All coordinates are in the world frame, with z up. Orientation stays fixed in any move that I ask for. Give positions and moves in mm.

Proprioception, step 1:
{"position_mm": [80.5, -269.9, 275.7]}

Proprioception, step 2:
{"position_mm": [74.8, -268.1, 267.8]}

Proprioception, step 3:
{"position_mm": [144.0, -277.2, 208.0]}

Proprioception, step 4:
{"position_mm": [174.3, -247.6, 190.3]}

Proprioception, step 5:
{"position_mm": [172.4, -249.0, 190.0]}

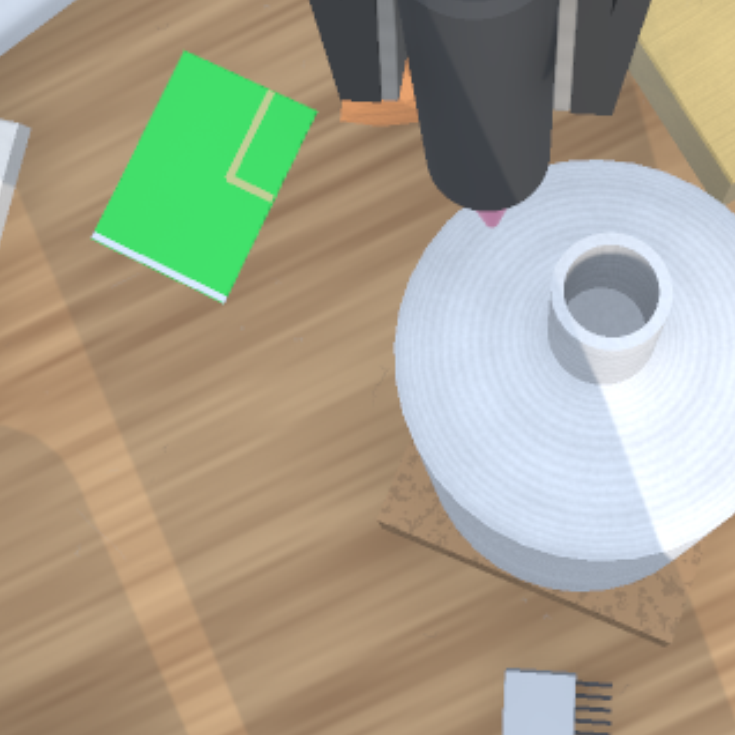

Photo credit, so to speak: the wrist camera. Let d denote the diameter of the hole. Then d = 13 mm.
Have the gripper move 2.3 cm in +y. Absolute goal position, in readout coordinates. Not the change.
[172.4, -226.0, 190.0]
